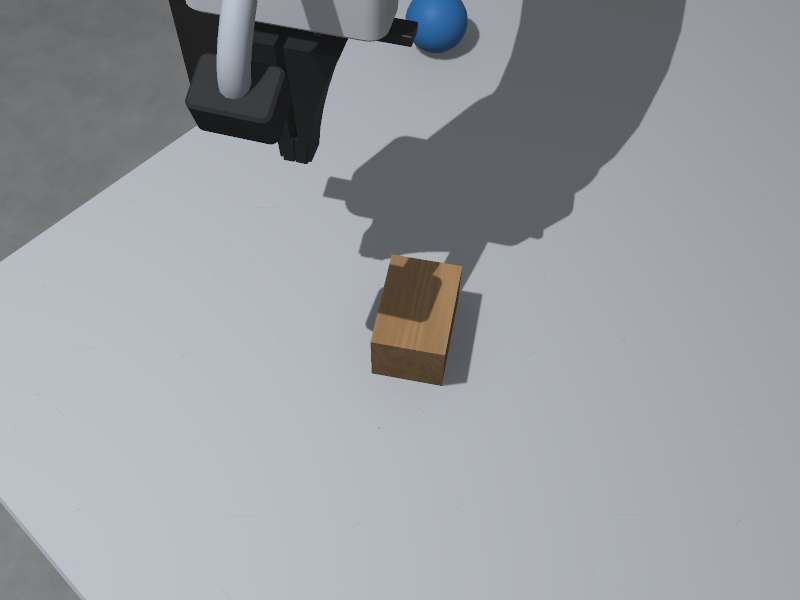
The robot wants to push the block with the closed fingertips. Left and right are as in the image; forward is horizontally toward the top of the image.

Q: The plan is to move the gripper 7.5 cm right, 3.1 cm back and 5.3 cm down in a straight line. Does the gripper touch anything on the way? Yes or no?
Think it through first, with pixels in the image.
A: Path of the gripper's tip: [300, 151] to [432, 251]
Height above the table: 12.1 cm to 6.8 cm
Nothing is in the way.
Answer: No
